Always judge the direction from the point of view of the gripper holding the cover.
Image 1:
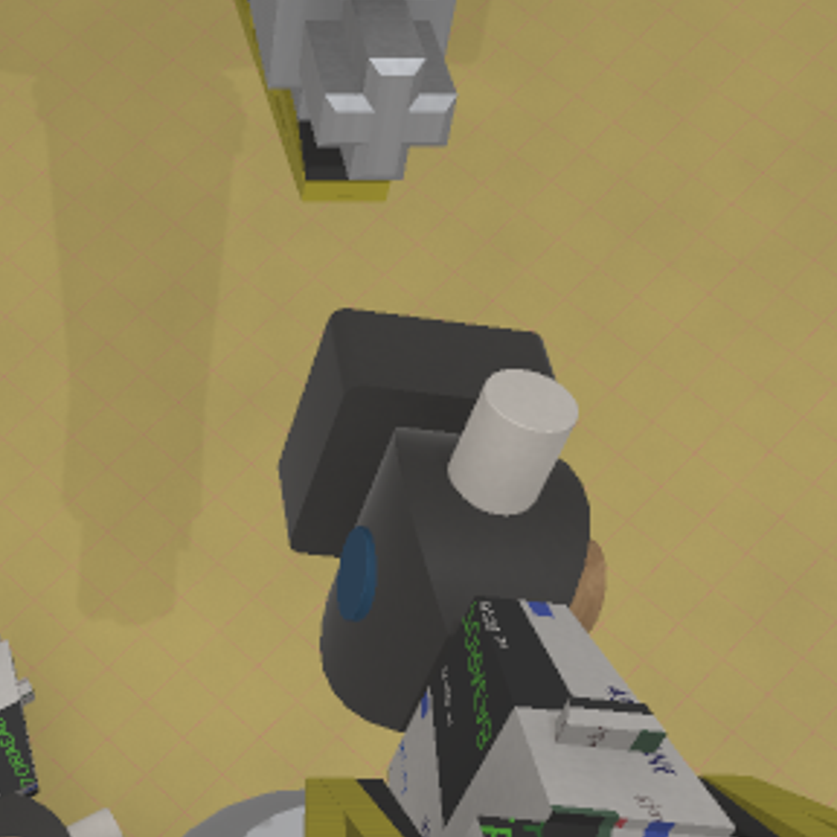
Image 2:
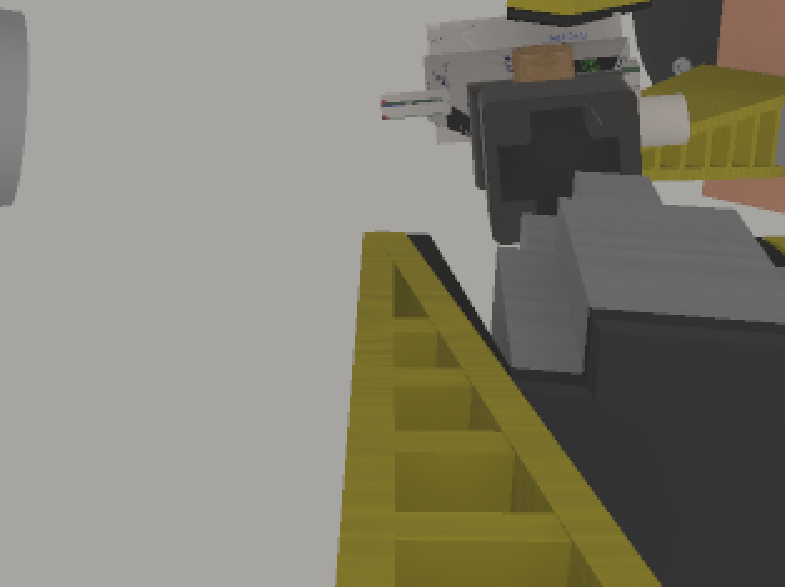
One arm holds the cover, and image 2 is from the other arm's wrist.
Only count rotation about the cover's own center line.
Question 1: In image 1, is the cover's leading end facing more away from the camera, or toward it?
Away
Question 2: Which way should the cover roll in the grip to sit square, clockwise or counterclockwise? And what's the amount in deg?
Counterclockwise, 8.3°
